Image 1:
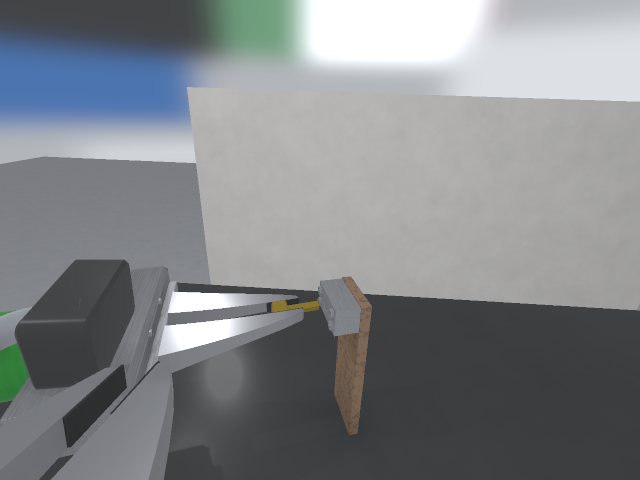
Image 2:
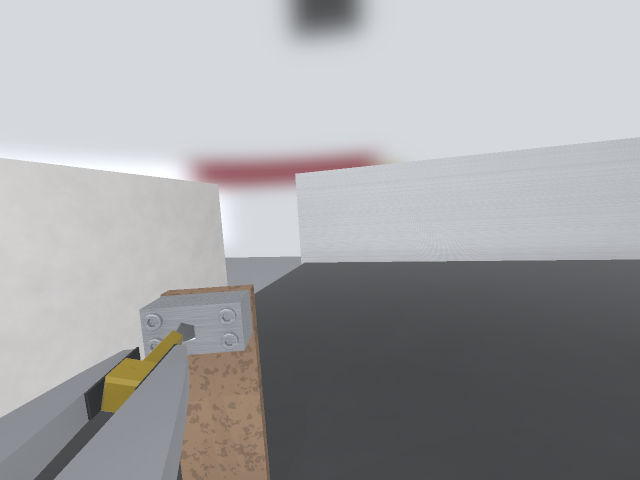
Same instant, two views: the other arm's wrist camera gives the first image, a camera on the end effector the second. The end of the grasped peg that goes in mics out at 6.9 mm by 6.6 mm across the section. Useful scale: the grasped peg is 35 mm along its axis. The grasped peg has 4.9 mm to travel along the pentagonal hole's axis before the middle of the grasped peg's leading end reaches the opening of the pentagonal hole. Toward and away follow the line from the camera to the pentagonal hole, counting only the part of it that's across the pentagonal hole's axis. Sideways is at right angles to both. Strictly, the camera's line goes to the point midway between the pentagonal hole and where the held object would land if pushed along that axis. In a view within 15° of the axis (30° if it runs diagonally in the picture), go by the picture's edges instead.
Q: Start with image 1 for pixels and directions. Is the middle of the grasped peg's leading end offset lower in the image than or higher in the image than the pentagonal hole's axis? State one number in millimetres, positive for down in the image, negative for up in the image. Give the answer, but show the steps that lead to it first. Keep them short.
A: Tip at (318, 304), pentagonal hole at (325, 305)
Gap along the axis ≈ 4.9 mm
Pushed straight in, it lands at (324, 303)
Its miss has a component of 1.6 px up in the image
Scale that way ≈ 1.36 px/mm
Offset = 1.6 / 1.36 = 1.2 mm
Answer: -1.2
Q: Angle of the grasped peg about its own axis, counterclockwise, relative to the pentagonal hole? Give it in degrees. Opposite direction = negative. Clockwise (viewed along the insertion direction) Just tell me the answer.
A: -15
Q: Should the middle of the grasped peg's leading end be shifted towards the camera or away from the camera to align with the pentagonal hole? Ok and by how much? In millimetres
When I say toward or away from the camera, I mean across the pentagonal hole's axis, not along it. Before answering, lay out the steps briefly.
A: Image 1: tip at (318, 304), pentagonal hole at (325, 305)
Image 2: tip at (175, 338), pentagonal hole at (185, 332)
Let g be the gap along the axis, d the offset away from image 1's camera, and s the offset downward in image 1
s ≈ -1.2 mm
In image 1 it looks 5.1 mm out along the axis: 0.97 g + 0.24 d = 5.1
In image 2 it looks 3.8 mm out along the axis: 0.53 g + 0.84 d + 0.08 s = 3.8
Solving: g = 4.9 mm, d = 1.6 mm
Answer: Towards, 1.6 mm
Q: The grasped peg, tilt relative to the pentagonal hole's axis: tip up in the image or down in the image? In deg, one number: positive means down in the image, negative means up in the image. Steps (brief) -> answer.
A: Tip at (318, 304)
30 mm back along its center line: (278, 311)
If it were straight, that would be at (278, 309)
The difference has a component of 1.5 px down in the image
At about 1.41 px/mm, that's 1.5 / 1.41 = 1.1 mm
Its tail end leans asin(1.1 / 30) = 2° that way, so its tip points up in the image
Answer: -2
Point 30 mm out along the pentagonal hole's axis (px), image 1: (285, 310)
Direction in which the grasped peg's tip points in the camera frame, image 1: [0.96, -0.10, 0.26]
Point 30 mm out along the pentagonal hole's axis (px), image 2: (143, 375)
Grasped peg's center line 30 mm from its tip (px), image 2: (130, 387)
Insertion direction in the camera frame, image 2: [-0.03, -0.09, 1.00]
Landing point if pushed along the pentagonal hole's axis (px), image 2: (180, 333)
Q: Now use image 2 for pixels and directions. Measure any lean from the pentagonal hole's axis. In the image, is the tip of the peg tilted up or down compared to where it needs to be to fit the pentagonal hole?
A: up
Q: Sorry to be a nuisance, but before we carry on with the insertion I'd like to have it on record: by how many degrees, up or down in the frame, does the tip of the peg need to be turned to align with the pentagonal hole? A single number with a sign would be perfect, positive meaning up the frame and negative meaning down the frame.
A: -2°
